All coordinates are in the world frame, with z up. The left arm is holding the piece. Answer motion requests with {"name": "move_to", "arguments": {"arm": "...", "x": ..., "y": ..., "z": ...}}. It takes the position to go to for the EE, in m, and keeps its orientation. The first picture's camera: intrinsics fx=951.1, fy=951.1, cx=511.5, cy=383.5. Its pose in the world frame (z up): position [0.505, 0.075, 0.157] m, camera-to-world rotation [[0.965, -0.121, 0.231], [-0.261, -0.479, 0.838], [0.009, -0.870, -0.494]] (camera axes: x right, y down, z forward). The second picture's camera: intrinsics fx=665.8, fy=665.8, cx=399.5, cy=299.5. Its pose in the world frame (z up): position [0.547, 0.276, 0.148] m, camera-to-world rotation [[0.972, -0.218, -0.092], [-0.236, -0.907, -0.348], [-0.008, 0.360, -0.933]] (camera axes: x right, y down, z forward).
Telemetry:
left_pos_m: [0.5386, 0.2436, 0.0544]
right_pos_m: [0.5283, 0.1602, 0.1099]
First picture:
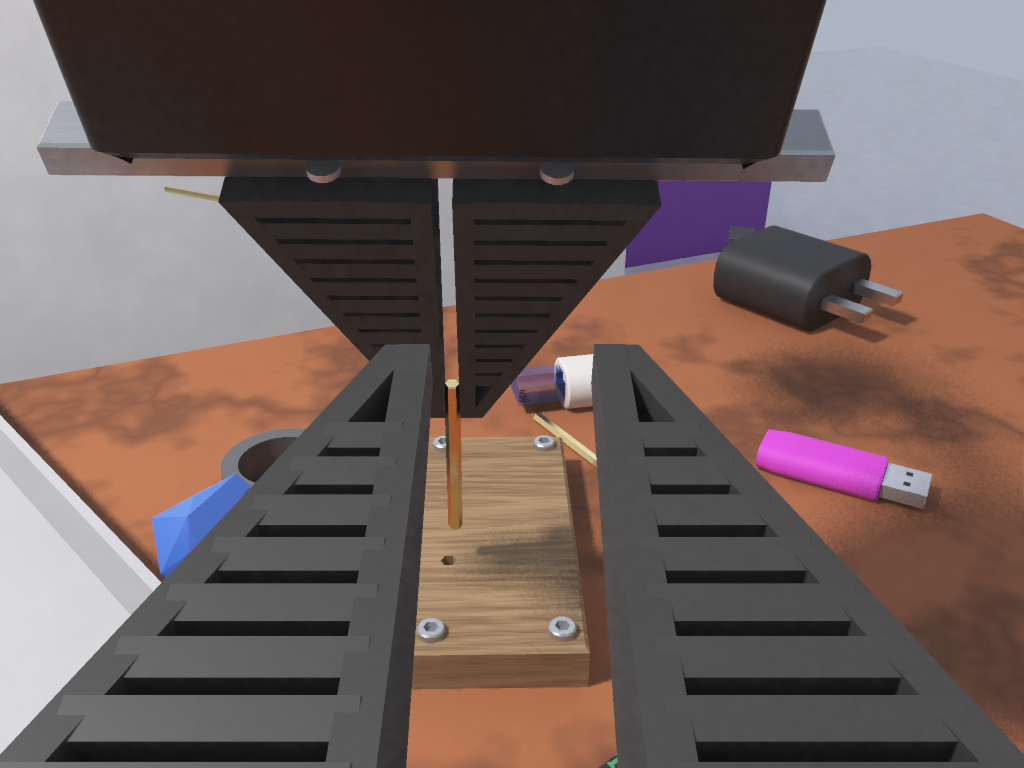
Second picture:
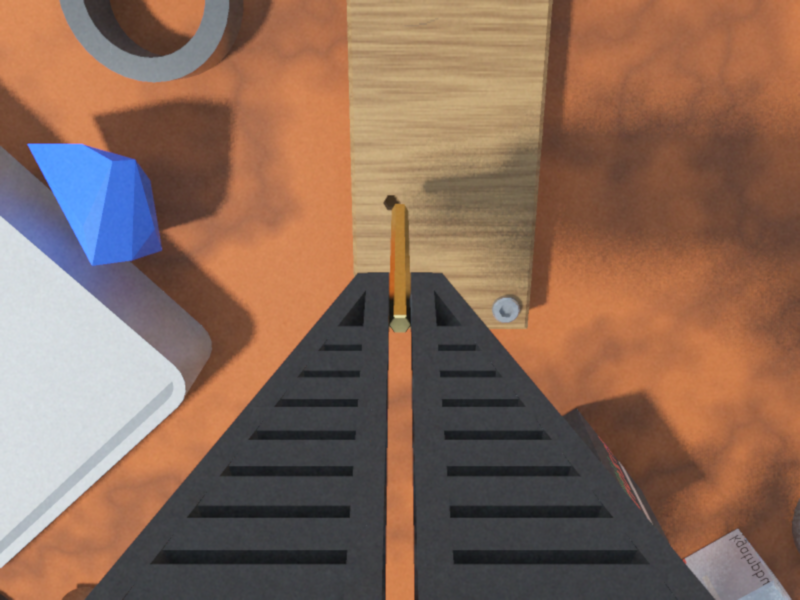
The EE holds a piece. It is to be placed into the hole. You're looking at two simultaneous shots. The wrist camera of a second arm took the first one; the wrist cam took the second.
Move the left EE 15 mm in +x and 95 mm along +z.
{"name": "move_to", "arguments": {"arm": "left", "x": 0.5536, "y": 0.2436, "z": 0.1494}}
